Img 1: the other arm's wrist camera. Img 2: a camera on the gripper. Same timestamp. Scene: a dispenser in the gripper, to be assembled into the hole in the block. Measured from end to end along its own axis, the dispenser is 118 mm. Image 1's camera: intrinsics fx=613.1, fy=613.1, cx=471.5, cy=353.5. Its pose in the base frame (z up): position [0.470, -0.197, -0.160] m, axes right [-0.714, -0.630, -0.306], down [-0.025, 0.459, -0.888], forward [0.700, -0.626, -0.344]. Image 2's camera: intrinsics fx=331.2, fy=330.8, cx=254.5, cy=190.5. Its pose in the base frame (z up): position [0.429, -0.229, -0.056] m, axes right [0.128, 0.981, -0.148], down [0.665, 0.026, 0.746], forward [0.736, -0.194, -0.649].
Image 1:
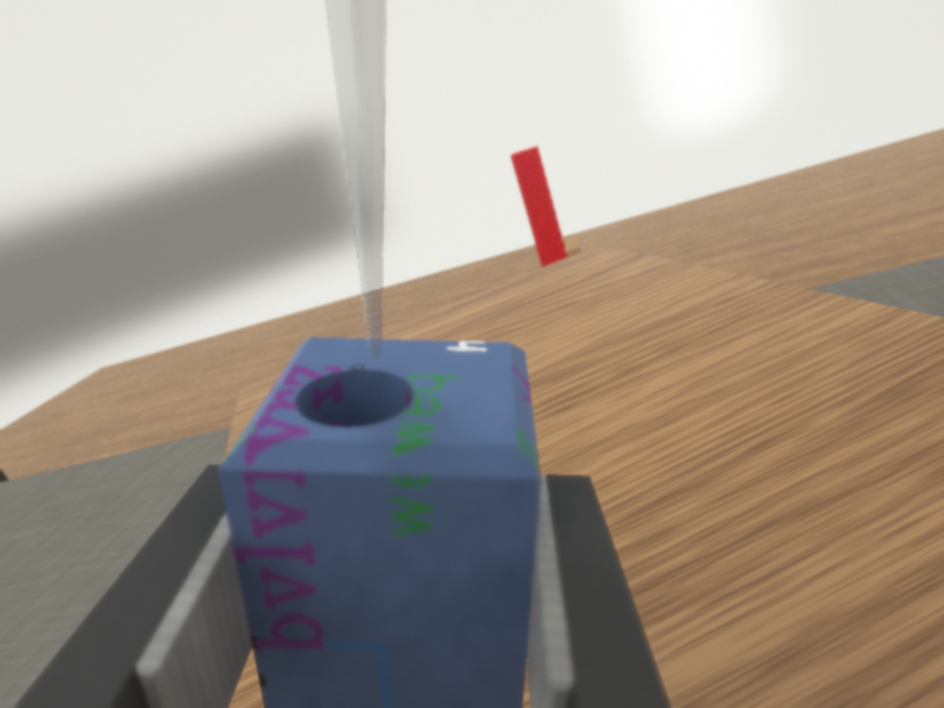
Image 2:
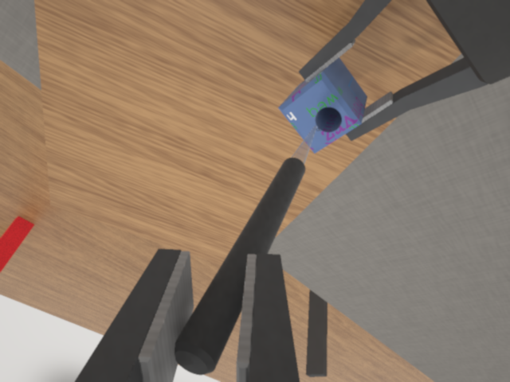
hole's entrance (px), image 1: (355, 396)
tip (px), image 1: (375, 356)
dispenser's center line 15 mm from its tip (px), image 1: (368, 220)
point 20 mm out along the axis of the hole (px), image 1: (341, 197)
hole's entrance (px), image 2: (328, 119)
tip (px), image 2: (315, 126)
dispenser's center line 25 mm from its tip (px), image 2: (304, 148)
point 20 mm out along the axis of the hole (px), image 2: (320, 136)
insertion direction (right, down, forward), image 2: [0.33, -0.51, 0.80]
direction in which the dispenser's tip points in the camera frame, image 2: [0.33, -0.51, 0.80]
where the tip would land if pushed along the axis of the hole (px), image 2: (316, 125)
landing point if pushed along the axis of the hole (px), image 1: (376, 369)
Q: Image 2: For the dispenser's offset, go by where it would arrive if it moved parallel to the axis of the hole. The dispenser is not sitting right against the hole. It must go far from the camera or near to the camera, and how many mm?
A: Near to the camera, by 4.7 mm.
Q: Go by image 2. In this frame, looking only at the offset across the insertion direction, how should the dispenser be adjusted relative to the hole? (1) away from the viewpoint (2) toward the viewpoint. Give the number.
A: 2
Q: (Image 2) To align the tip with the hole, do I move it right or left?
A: right
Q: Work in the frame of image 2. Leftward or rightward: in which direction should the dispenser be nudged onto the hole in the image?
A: Rightward
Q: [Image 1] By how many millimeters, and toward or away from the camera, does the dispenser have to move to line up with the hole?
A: 5.6 mm toward the camera.
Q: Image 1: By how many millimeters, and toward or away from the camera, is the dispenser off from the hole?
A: 5.6 mm away from the camera.
